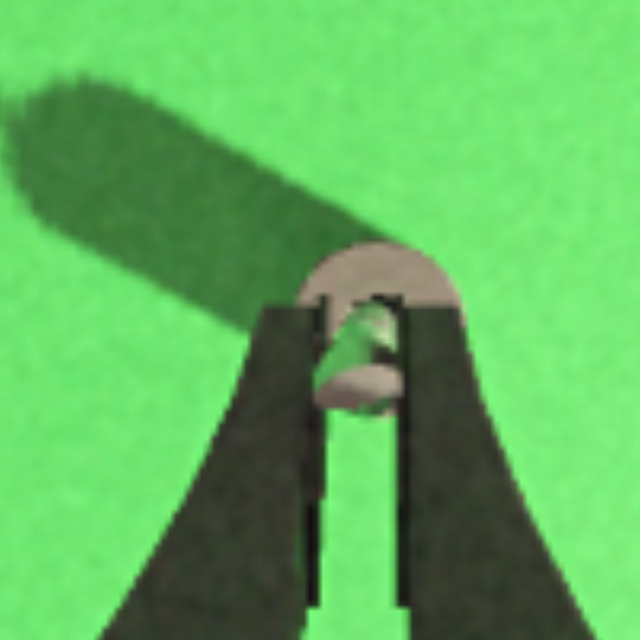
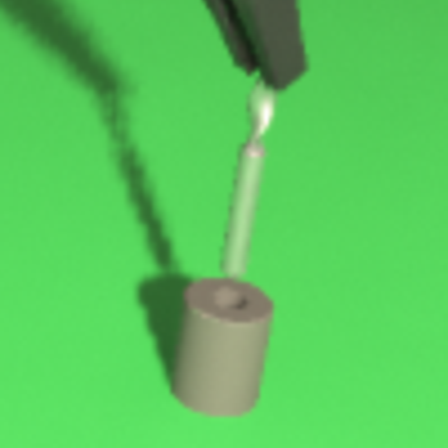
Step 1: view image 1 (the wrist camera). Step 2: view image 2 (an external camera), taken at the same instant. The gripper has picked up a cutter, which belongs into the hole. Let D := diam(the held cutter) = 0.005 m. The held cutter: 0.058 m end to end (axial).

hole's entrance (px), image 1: (378, 329)
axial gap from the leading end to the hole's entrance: 5 mm
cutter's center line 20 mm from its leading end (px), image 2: (248, 177)
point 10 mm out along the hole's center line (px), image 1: (377, 335)
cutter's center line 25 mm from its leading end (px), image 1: (365, 348)
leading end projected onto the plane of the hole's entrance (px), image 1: (370, 326)
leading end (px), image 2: (232, 271)

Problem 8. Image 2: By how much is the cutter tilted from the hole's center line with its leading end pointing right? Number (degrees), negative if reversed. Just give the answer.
0
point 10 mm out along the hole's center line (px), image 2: (237, 252)
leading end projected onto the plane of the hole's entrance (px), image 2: (227, 296)
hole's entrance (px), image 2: (229, 299)

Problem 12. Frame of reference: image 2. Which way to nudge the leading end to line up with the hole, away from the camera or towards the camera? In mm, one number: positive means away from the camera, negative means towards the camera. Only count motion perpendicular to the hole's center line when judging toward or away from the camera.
-1
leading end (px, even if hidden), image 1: (369, 330)
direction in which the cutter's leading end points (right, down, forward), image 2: [-0.11, 0.93, 0.36]

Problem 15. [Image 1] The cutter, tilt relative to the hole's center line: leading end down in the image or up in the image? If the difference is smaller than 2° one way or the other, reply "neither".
neither
